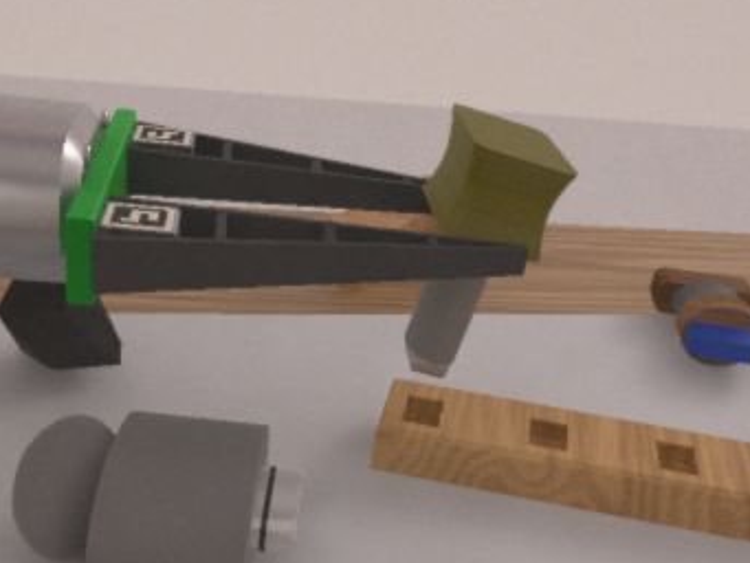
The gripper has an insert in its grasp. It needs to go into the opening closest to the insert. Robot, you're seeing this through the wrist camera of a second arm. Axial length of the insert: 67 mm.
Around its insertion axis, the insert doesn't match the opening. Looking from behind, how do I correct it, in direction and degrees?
Clockwise by 15°

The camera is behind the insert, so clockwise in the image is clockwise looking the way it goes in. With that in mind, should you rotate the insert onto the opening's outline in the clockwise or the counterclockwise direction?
Rotate it in the clockwise direction.

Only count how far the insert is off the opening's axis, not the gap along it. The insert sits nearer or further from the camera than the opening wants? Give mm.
Further, 6.9 mm.

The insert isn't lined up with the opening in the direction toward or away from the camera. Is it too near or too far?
Too far

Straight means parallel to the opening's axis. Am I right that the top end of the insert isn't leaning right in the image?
No

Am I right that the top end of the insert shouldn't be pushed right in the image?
Yes

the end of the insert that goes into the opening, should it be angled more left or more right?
right

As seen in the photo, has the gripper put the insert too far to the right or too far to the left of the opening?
It has put it too far to the left.

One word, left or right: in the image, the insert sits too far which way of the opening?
left

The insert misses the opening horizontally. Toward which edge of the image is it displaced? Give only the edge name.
left
